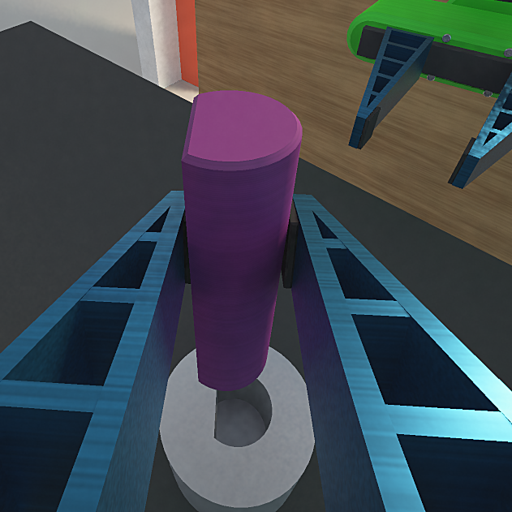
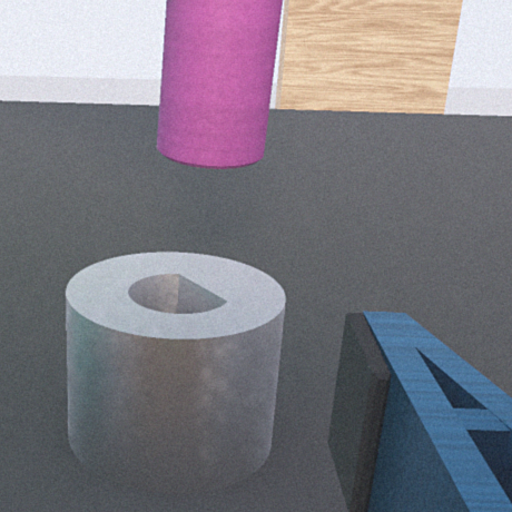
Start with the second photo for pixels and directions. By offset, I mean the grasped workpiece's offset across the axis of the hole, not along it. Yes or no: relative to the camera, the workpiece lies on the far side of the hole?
No
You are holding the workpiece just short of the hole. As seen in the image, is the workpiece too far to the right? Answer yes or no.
Yes
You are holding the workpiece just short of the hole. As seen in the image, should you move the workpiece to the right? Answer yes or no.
No
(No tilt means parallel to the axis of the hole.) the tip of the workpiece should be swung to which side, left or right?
right
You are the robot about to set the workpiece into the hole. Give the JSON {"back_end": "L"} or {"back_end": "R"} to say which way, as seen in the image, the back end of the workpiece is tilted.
{"back_end": "R"}
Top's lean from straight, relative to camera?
3° toward the camera.
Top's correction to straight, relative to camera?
3° away from the camera.
